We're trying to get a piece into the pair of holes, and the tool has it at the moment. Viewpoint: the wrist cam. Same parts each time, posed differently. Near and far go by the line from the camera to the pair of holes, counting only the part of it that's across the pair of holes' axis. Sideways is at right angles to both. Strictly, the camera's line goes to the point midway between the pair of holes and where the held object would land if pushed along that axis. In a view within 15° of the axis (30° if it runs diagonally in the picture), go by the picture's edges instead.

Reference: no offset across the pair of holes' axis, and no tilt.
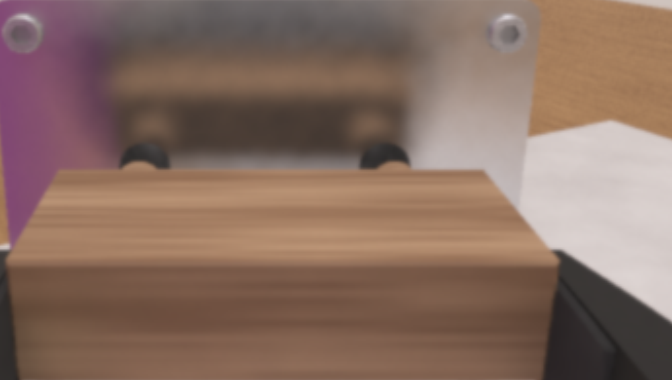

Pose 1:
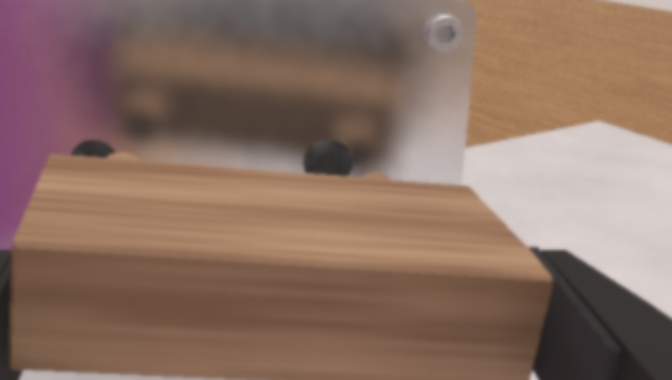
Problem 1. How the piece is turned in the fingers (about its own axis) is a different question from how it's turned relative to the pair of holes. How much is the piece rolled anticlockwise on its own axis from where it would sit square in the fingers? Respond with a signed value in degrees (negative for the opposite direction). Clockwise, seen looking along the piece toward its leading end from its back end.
-6
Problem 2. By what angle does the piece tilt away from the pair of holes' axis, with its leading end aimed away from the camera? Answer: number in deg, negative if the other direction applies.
0
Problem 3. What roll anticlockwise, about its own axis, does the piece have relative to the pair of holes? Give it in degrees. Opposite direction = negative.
-6
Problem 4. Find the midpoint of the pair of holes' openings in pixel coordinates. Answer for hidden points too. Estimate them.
(211, 163)
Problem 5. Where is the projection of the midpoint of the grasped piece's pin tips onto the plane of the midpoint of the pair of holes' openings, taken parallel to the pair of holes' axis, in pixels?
(248, 161)
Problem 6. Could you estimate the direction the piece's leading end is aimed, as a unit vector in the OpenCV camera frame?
[-0.08, -0.28, 0.96]

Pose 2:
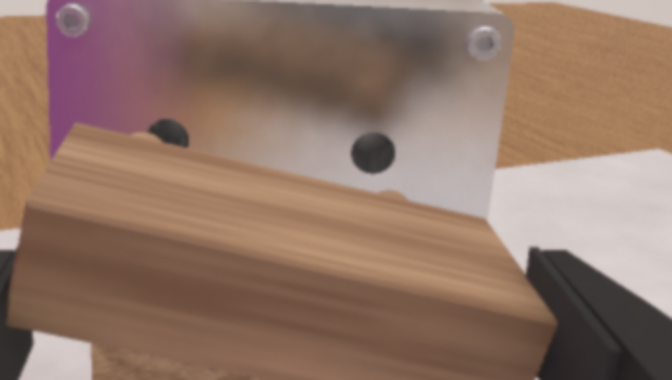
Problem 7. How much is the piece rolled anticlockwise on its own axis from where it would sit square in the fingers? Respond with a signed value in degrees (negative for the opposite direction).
-14
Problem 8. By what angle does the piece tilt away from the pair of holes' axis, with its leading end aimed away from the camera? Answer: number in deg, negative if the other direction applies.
0
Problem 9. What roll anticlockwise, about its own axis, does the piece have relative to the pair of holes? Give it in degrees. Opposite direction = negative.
-12
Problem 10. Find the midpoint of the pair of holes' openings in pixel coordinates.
(269, 146)
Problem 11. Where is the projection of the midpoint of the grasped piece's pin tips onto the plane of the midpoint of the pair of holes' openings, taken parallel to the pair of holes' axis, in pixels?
(273, 128)
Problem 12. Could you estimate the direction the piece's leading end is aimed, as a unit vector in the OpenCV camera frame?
[0.00, -0.29, 0.96]

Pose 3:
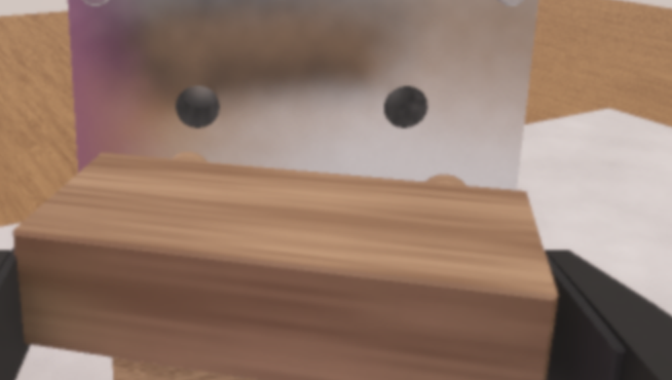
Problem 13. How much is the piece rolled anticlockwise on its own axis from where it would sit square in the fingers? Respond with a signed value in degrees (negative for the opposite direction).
0
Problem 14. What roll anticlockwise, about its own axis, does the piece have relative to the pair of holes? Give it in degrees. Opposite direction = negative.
0
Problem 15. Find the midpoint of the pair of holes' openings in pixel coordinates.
(301, 107)
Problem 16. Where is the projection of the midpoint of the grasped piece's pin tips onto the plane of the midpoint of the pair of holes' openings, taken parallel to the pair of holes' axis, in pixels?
(298, 125)
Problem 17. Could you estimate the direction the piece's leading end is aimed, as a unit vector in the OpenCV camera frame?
[0.24, -0.28, 0.93]

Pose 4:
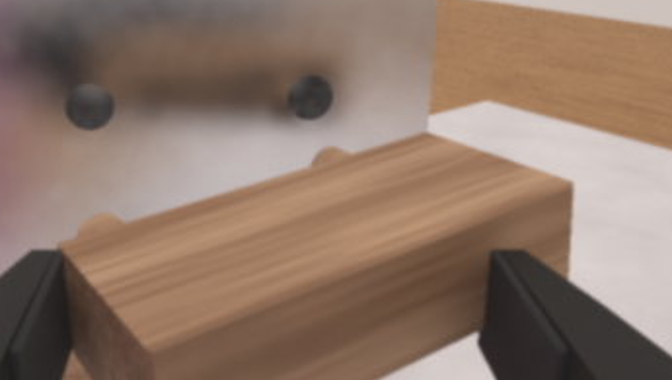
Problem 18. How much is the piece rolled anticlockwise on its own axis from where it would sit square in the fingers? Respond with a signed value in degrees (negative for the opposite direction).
+5
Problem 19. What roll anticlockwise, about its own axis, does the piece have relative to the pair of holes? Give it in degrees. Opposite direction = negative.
+4
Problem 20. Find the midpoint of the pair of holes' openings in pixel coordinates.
(202, 102)
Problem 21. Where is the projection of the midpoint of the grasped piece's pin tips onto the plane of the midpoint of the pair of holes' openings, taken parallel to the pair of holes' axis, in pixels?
(204, 148)
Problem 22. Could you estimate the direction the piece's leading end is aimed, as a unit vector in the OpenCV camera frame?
[-0.50, -0.21, 0.84]

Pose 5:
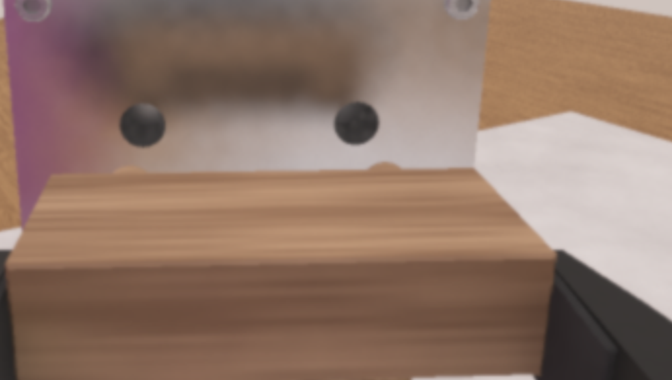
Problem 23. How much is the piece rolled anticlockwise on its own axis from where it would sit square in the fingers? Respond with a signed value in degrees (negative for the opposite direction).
0
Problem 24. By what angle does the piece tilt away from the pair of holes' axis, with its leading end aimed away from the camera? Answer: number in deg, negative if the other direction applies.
+1
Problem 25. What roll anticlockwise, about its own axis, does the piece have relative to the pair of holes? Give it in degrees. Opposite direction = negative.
0
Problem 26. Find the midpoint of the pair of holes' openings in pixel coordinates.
(250, 124)
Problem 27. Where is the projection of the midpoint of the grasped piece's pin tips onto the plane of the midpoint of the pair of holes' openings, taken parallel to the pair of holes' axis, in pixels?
(249, 137)
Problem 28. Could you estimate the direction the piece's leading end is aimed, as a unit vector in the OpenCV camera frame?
[-0.04, -0.27, 0.96]

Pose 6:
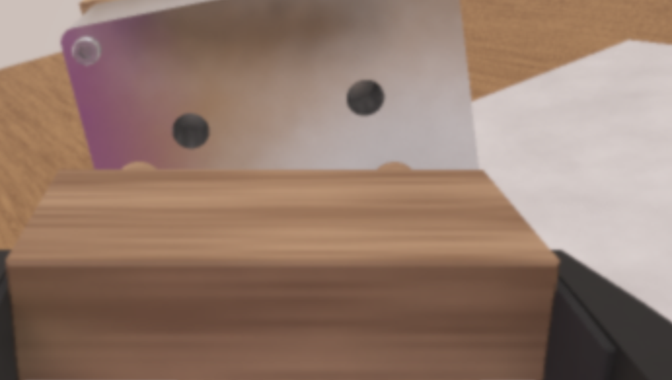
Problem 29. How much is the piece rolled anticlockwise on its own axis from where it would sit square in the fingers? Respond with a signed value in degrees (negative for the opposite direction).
0
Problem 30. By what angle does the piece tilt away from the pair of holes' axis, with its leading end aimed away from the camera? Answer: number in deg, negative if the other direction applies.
0
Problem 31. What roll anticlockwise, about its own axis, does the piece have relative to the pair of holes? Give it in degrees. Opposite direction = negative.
-11
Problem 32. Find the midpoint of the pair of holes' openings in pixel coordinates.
(277, 114)
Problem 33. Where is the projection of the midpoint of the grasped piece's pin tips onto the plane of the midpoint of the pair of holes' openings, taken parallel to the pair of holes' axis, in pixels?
(257, 92)
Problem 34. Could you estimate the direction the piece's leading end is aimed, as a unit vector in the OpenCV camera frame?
[0.00, -0.28, 0.96]

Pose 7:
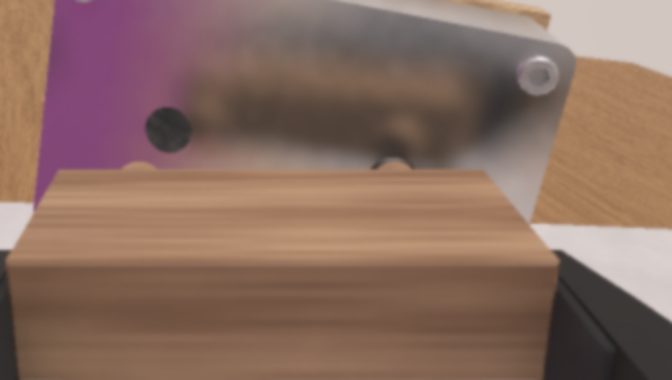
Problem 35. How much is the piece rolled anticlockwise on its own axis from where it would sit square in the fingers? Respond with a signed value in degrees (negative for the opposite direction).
0
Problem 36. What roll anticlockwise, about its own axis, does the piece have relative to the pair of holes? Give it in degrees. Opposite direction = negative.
+9
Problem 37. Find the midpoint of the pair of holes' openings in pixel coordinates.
(278, 155)
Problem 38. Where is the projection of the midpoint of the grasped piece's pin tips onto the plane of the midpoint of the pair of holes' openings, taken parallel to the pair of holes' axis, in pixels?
(277, 158)
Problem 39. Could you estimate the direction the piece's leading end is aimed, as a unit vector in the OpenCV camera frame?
[0.00, -0.29, 0.96]
